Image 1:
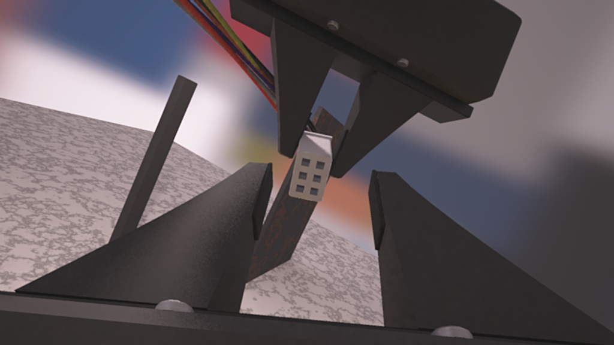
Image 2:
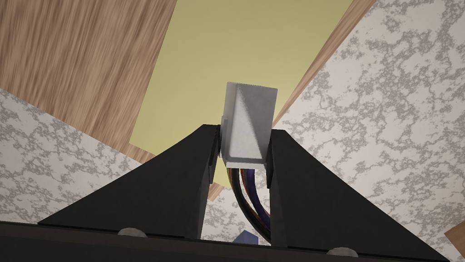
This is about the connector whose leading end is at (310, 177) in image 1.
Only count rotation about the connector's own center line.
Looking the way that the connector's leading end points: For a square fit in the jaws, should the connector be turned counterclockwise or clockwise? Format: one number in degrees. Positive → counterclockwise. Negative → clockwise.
+14
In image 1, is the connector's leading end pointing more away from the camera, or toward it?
Toward
